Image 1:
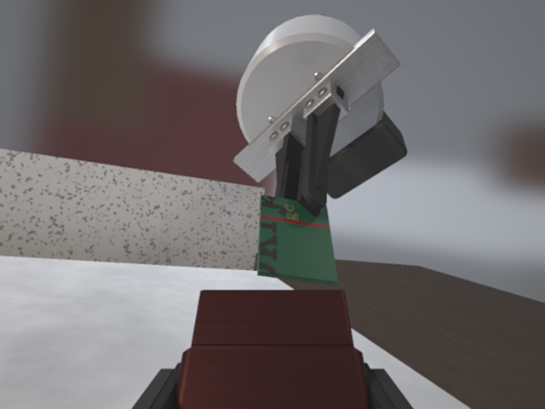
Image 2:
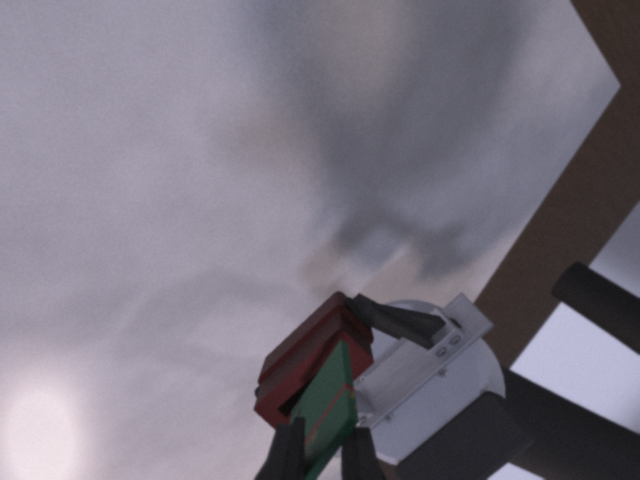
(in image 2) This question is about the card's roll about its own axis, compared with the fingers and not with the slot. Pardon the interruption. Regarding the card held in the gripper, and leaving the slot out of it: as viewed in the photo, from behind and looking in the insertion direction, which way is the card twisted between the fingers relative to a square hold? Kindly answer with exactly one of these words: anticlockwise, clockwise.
clockwise
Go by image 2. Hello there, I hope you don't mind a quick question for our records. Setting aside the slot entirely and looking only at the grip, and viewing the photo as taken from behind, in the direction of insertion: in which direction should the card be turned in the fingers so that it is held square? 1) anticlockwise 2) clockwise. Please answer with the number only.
1
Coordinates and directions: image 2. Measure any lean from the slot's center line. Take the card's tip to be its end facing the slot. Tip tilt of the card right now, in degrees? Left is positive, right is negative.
+2°
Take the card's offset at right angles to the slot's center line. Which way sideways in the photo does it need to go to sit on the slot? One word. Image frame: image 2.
left
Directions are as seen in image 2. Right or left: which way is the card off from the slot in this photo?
It's off to the right.
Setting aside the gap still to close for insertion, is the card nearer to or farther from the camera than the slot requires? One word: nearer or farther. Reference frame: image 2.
nearer
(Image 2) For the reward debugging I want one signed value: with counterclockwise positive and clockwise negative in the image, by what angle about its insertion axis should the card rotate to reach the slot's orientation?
-13°
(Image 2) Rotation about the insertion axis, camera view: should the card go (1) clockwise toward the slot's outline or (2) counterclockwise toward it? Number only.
1
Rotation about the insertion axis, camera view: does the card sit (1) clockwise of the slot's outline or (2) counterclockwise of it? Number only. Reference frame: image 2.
2
